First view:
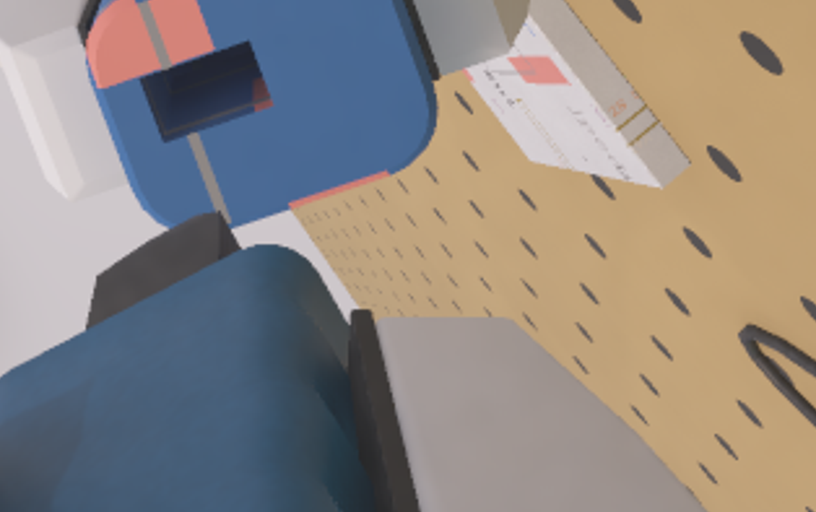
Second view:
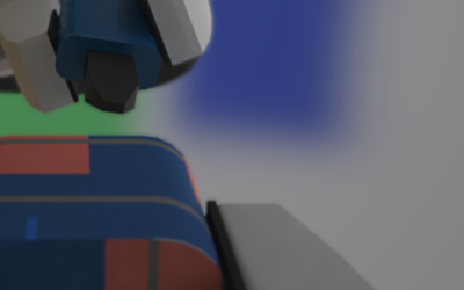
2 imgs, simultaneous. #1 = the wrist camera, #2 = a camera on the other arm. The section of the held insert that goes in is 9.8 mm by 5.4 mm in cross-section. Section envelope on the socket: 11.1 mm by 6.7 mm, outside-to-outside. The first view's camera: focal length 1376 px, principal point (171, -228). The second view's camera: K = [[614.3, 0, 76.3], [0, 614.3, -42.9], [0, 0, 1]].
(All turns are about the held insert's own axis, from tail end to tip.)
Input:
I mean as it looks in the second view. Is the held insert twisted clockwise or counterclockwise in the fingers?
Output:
clockwise

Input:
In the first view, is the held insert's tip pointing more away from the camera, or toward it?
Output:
away

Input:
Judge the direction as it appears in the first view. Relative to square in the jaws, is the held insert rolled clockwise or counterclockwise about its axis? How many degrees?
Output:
30° counterclockwise

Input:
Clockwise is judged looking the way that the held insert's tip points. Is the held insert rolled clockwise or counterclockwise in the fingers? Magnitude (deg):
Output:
30° counterclockwise
